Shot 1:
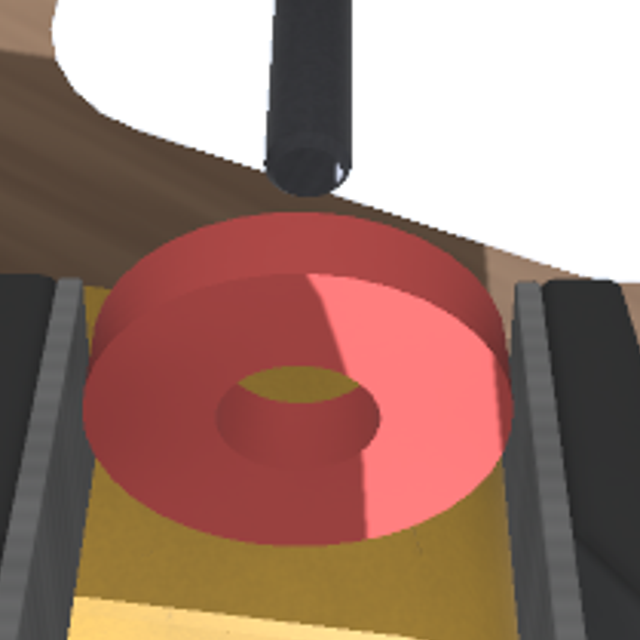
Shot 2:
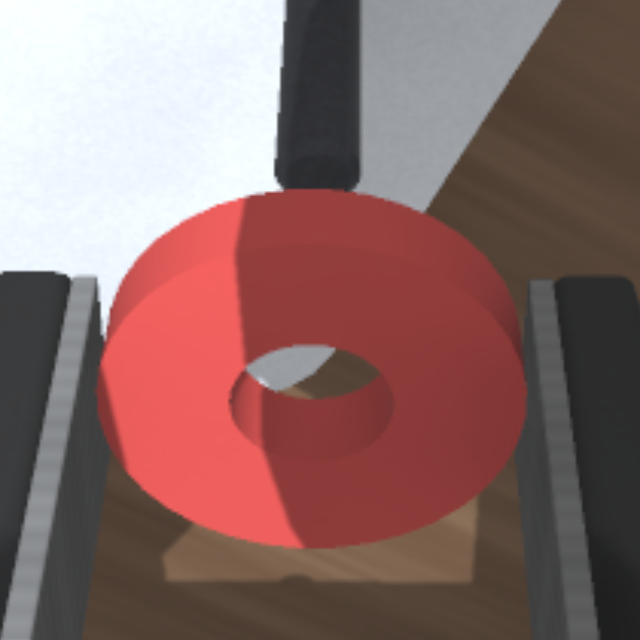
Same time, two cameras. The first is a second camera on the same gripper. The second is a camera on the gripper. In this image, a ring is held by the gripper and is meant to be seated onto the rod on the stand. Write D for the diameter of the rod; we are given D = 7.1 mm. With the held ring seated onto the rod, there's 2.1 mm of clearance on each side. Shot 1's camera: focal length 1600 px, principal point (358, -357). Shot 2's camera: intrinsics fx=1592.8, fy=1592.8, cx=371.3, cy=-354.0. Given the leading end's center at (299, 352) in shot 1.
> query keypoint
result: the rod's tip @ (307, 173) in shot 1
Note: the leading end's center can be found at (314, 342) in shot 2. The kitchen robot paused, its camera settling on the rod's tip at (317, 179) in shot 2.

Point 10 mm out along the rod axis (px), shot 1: (304, 274)
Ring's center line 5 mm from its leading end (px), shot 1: (298, 416)
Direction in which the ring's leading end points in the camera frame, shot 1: [-0.01, -0.50, 0.87]
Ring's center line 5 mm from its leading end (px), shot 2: (311, 402)
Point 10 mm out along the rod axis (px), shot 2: (314, 279)
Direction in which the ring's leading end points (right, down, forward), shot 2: [0.00, -0.42, 0.91]
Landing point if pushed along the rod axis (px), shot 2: (319, 172)
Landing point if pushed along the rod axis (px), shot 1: (305, 180)

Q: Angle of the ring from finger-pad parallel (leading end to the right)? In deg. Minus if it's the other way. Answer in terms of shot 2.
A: 0

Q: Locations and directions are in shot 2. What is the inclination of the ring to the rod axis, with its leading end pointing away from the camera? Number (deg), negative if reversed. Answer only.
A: 2

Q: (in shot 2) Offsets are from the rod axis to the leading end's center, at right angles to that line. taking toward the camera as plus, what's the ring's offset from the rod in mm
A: +1 mm

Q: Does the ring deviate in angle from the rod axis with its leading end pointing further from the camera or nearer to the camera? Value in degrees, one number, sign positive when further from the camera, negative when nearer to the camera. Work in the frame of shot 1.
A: -2

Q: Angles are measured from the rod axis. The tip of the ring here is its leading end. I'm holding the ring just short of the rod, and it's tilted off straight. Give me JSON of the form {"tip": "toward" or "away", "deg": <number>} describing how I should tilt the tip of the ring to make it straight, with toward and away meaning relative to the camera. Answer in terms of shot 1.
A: {"tip": "away", "deg": 2}
